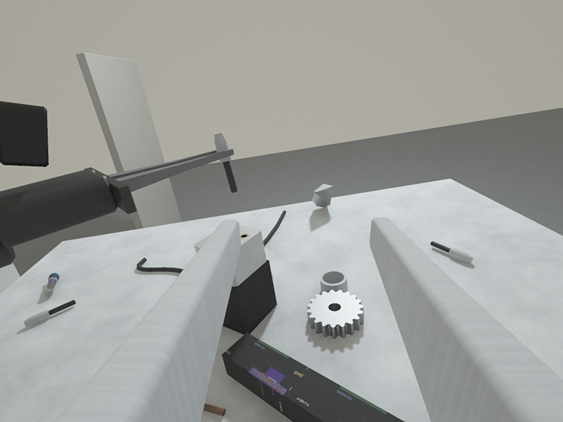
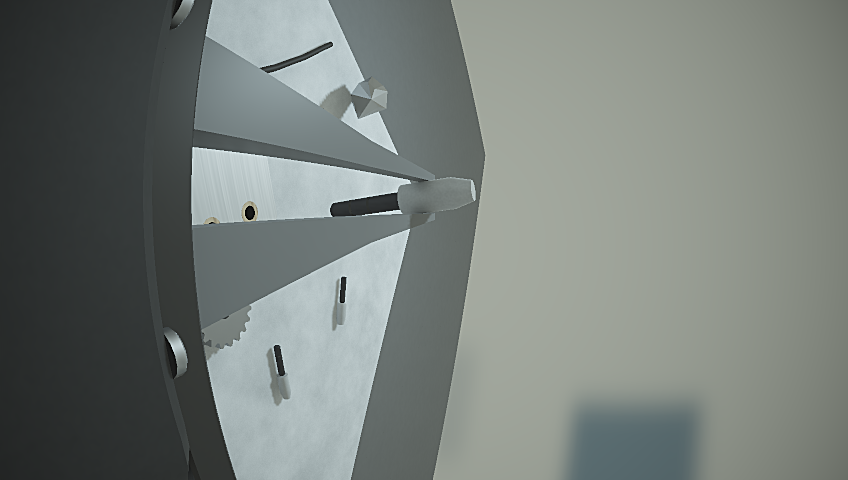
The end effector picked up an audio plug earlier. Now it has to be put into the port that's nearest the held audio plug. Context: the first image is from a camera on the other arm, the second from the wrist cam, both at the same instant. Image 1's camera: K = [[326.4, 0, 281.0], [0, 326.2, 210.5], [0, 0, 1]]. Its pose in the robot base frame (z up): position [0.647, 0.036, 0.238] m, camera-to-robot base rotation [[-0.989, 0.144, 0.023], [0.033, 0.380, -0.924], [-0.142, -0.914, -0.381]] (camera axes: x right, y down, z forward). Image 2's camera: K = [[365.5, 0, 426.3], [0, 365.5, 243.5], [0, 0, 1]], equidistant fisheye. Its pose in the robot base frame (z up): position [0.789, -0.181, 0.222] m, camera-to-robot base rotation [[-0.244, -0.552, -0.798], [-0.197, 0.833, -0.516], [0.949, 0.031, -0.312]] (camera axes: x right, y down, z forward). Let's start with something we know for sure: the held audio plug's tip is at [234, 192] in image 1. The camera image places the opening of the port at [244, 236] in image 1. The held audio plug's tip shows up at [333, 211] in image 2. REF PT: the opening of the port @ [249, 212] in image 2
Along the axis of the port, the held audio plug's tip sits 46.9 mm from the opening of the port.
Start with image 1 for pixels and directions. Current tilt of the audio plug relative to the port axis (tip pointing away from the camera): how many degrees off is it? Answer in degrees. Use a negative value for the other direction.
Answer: -6
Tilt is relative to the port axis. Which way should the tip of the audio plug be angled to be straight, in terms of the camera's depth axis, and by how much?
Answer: Away from the camera, 6°
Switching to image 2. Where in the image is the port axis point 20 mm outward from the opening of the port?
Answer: [281, 212]
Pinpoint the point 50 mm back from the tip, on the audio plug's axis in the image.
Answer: [458, 192]
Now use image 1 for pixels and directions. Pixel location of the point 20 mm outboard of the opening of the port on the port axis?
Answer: [240, 217]
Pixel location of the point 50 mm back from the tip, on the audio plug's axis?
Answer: [219, 139]
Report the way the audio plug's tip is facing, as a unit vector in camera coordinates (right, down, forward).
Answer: [0.23, 0.93, 0.29]
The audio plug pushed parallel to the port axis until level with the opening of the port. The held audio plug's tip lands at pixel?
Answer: [243, 236]
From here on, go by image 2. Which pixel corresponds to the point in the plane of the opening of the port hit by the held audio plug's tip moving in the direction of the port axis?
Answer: [249, 213]
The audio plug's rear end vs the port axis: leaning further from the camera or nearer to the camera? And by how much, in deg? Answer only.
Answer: 0°
